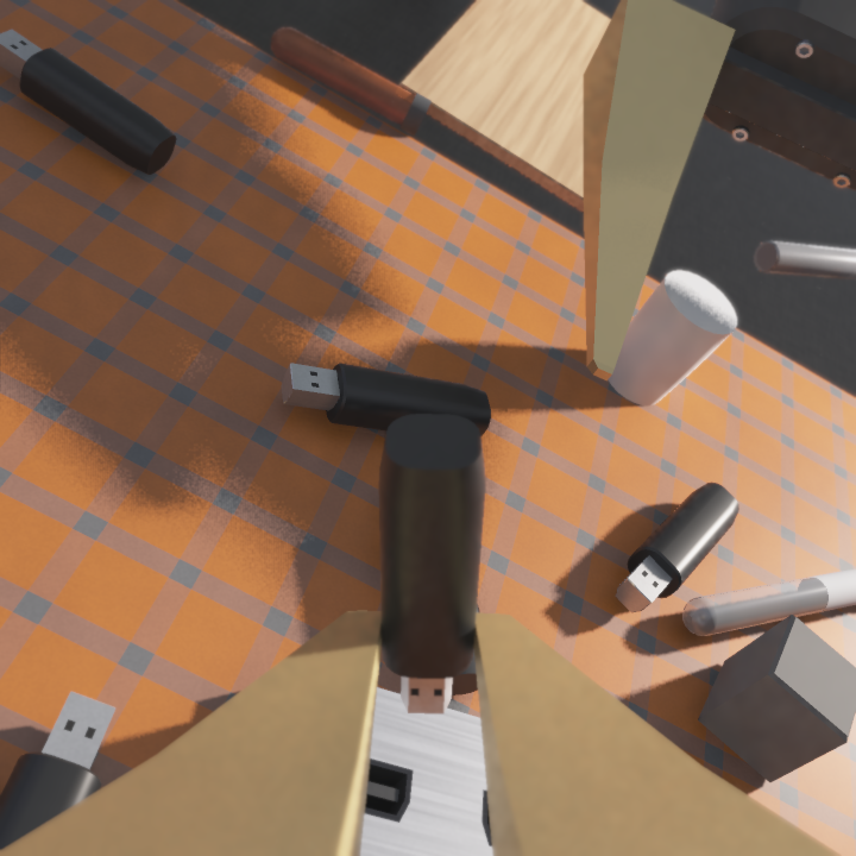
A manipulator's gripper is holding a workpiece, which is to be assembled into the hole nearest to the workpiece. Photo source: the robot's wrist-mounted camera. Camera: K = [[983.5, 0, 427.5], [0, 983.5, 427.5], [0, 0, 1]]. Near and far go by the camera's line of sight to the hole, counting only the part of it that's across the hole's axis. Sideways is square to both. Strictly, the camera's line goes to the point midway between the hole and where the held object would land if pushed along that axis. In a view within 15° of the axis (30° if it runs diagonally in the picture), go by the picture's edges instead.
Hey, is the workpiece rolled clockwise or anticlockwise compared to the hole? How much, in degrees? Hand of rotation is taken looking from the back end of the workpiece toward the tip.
Anticlockwise, 2°

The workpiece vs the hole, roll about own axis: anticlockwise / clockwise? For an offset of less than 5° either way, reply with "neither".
neither

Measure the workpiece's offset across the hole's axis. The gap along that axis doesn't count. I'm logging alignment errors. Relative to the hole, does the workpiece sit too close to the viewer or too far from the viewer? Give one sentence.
It sits too far from the viewer.

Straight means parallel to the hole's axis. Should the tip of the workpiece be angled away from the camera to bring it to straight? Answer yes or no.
no

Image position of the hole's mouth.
(383, 789)

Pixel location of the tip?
(426, 695)

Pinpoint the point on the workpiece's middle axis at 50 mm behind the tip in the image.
(433, 455)

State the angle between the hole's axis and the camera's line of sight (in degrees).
30°

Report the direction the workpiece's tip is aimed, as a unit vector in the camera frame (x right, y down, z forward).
[-0.02, 0.78, 0.62]

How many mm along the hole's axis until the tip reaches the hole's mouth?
23 mm

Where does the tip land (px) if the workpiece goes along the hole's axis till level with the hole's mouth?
(371, 748)
